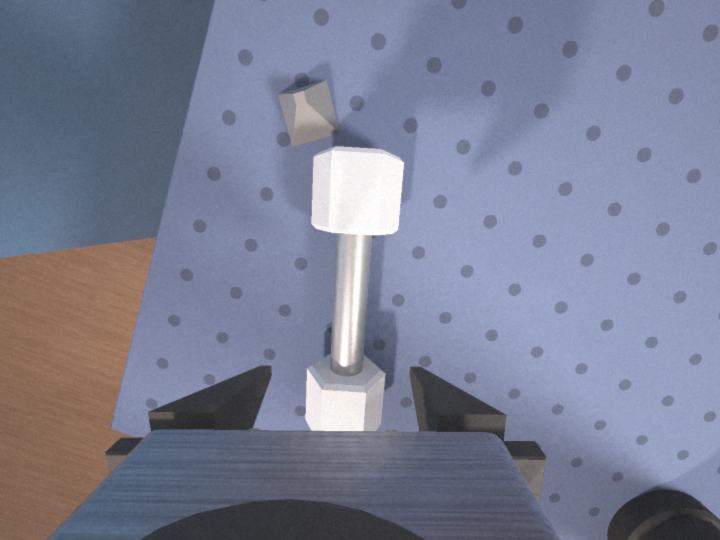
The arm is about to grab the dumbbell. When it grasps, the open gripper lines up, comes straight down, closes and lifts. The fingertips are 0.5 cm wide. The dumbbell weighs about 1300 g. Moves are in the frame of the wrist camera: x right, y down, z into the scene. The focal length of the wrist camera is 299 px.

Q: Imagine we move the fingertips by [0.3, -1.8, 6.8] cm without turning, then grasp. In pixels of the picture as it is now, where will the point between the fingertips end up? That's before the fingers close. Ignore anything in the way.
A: [351, 308]

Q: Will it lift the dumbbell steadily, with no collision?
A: No

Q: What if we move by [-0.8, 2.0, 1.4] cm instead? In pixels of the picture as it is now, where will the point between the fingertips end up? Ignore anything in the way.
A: [324, 403]

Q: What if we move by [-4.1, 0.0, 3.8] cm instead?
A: [270, 347]

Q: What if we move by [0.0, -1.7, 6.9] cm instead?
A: [346, 309]

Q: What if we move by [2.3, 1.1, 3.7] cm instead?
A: [385, 367]

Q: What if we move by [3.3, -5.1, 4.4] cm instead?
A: [403, 256]

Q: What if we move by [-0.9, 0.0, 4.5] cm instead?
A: [329, 344]

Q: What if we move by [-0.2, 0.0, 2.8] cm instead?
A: [339, 352]

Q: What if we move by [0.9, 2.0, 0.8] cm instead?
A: [361, 408]
